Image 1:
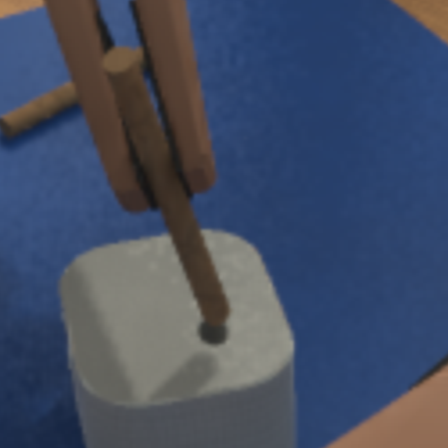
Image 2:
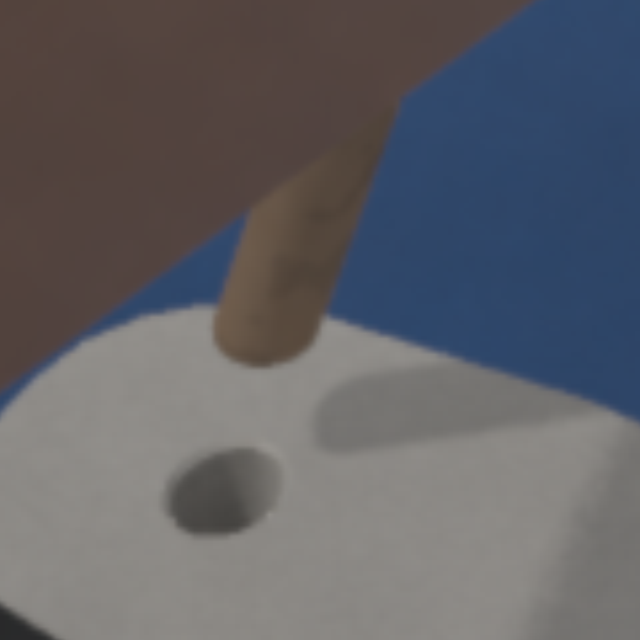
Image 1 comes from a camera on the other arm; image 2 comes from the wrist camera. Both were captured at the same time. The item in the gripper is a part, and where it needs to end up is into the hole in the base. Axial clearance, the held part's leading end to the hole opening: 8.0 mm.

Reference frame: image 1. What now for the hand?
Swing the part's back end 13 deg to the right and 3 deg away from the viewer, pivoting on its lower end. Roll it 4 deg anticlockwise, as seen from its back end. Shift the part 0.8 mm to the left and 3.9 mm away from the viewer. Then guide it straight in.
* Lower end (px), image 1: [216, 311]
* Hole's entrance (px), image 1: [212, 330]
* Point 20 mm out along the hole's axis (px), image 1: [207, 246]
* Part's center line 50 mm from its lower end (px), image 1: [131, 94]
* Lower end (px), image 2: [267, 324]
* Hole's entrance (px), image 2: [227, 486]
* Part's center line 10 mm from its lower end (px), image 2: [315, 185]
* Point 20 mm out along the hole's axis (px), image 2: [239, 178]
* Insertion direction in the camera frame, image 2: [-0.11, 0.89, 0.44]
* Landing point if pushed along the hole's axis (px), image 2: [262, 443]
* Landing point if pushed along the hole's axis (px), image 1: [218, 344]
